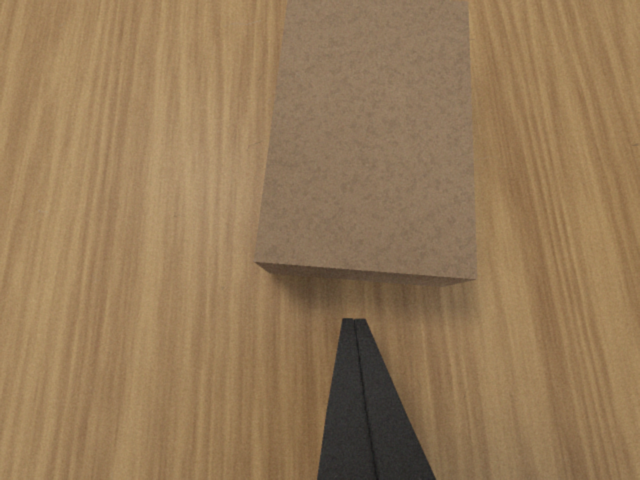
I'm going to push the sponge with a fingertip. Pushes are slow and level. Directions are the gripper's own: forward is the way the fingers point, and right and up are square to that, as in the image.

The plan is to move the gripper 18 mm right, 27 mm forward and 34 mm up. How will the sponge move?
It slides, and turns counterclockwise by about 15° (seen from above).

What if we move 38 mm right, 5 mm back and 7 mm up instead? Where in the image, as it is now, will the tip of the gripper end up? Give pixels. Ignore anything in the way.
(480, 333)

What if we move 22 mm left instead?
(286, 334)

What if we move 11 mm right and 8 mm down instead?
(382, 354)
